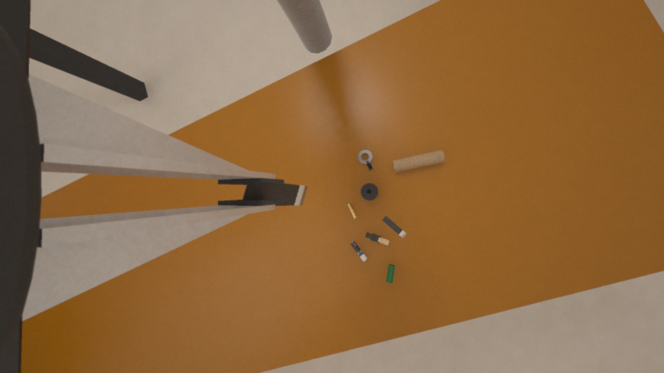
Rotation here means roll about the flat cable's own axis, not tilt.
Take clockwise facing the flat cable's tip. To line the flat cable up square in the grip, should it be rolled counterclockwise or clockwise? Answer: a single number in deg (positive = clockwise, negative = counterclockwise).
17.5
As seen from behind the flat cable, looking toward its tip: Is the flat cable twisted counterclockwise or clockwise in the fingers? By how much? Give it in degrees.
17.5 degrees clockwise
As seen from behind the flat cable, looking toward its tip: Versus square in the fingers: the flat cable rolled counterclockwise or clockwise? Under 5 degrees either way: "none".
Clockwise
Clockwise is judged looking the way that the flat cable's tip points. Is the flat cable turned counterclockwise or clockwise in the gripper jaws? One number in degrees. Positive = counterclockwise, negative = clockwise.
-17.5
